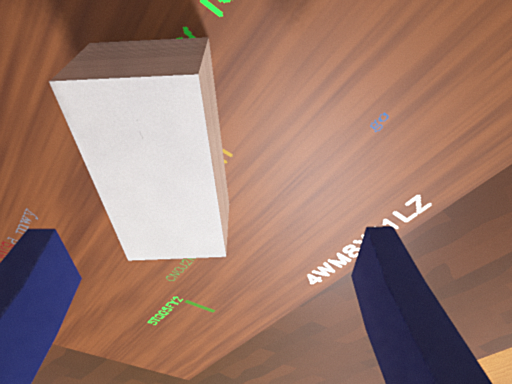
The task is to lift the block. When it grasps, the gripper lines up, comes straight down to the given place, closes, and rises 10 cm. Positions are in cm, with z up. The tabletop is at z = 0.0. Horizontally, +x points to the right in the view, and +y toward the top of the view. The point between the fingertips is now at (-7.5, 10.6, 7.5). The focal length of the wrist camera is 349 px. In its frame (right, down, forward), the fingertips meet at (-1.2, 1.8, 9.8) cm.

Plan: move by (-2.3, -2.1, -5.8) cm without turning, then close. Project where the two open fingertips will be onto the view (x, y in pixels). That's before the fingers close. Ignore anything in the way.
(83, 183) and (266, 182)

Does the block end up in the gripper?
Yes

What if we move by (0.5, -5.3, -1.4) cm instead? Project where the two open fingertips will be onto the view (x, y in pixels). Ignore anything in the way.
(140, 310) and (337, 308)

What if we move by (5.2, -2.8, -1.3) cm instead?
(253, 276) and (475, 274)

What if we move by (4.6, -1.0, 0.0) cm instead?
(237, 275) and (503, 273)
